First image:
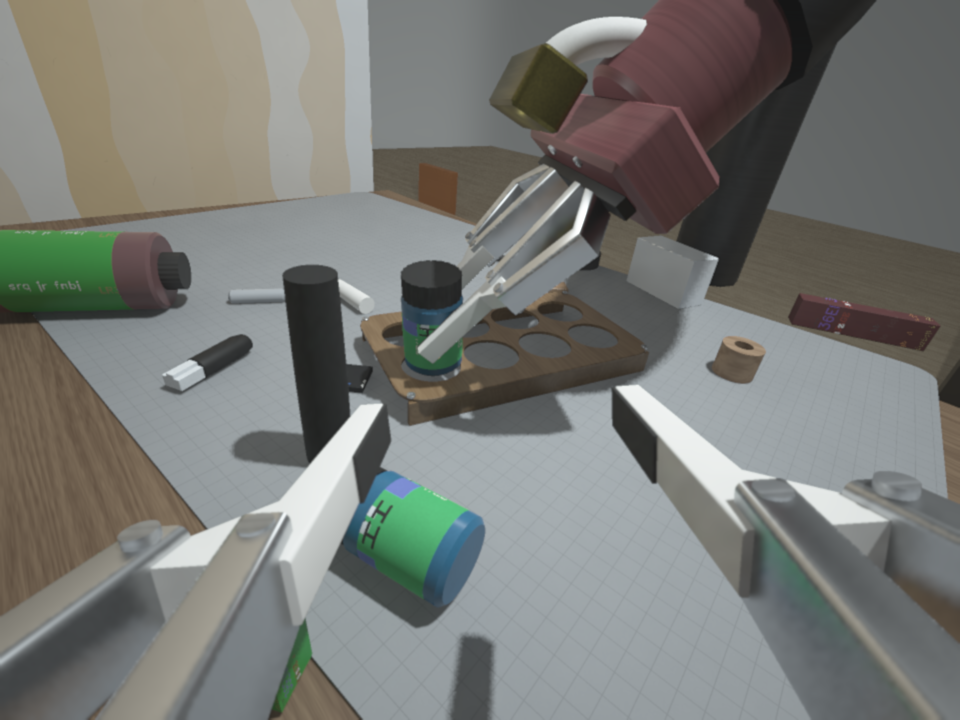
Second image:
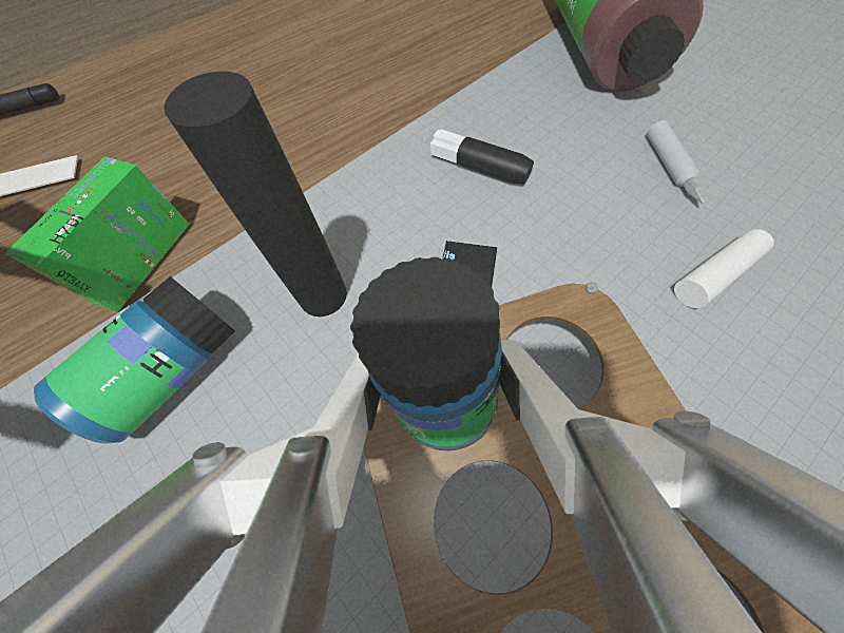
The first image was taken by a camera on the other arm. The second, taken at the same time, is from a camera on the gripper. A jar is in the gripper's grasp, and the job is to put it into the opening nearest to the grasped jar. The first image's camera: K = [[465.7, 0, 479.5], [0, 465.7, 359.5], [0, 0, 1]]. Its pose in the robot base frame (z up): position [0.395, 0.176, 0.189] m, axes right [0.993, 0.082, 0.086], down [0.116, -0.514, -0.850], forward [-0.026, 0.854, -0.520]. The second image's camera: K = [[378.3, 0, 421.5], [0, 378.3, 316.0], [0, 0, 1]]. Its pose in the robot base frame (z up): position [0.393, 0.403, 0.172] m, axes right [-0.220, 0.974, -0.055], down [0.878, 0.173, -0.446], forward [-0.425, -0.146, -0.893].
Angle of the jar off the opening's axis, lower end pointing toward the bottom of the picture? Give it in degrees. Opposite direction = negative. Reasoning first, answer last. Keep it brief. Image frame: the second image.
Lower end at (446, 399)
50 mm back along its center line: (426, 325)
If it were straight, that would be at (447, 337)
The difference has a component of 13.0 px toward the top of the picture
At about 4.4 px/mm, that's 13.0 / 4.4 = 3.0 mm
Its tail end leans asin(3.0 / 50) = 3° that way, so its lower end points toward the bottom of the picture
Answer: 3

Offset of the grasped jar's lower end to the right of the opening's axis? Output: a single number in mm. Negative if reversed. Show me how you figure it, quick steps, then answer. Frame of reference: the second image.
Lower end at (446, 399), opening at (446, 397)
Gap along the axis ≈ 2.5 mm
Pushed straight in, it lands at (446, 400)
Its miss has a component of 0.4 px to the right
Scale that way ≈ 3.04 px/mm
Offset = 0.4 / 3.04 = 0.1 mm
Answer: 0.1

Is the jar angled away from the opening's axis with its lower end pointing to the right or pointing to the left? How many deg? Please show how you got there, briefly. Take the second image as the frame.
Lower end at (446, 399)
50 mm back along its center line: (426, 325)
If it were straight, that would be at (447, 337)
The difference has a component of 21.5 px to the left
At about 4.82 px/mm, that's 21.5 / 4.82 = 4.5 mm
Its tail end leans asin(4.5 / 50) = 5° that way, so its lower end points to the right
Answer: Right, 5°

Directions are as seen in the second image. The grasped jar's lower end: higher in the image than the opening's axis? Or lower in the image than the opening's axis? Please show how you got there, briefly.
Lower end at (446, 399), opening at (446, 397)
Gap along the axis ≈ 2.5 mm
Pushed straight in, it lands at (446, 400)
Its miss has a component of 3.6 px toward the bottom of the picture
Scale that way ≈ 3.01 px/mm
Offset = 3.6 / 3.01 = 1.2 mm
Answer: Lower

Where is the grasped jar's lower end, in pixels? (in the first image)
(433, 360)

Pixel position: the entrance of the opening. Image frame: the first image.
(431, 364)

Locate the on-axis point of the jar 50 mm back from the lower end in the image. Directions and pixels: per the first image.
(431, 280)

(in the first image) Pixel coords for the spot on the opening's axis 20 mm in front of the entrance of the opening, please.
(432, 333)

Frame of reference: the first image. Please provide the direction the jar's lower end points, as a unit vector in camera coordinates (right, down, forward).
[-0.04, 0.80, 0.60]

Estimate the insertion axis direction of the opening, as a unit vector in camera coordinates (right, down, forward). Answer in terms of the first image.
[-0.09, 0.85, 0.52]

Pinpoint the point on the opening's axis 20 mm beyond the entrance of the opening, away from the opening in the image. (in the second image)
(446, 379)

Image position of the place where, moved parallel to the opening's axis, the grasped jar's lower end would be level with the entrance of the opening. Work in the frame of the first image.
(433, 364)
